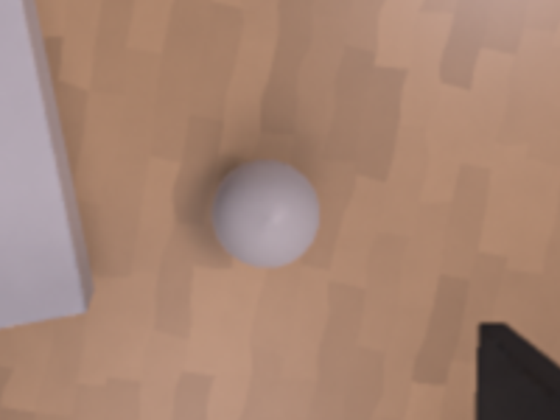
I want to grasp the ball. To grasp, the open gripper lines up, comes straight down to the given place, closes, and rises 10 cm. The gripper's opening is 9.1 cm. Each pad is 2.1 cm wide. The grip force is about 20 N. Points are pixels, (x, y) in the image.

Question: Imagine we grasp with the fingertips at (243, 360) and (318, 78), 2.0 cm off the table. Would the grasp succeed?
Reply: Yes.
